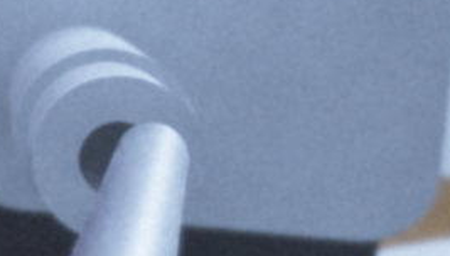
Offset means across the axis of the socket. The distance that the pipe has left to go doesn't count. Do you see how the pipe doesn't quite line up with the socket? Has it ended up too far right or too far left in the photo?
It's ended up too far right.
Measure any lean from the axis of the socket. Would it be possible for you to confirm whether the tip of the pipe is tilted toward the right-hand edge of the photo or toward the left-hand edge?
It is tilted toward the right-hand edge.
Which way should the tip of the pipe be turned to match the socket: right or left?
Left
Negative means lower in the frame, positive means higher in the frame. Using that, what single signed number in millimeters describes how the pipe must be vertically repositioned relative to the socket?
-2 mm
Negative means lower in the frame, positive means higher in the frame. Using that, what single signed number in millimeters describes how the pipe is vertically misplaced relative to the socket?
+2 mm
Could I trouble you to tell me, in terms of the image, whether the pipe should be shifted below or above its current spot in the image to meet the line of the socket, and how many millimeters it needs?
Below, 2 mm
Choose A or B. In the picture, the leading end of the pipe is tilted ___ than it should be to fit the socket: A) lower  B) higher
B
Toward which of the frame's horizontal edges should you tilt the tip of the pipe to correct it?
Toward the bottom edge
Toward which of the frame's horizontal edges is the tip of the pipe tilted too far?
Toward the top edge
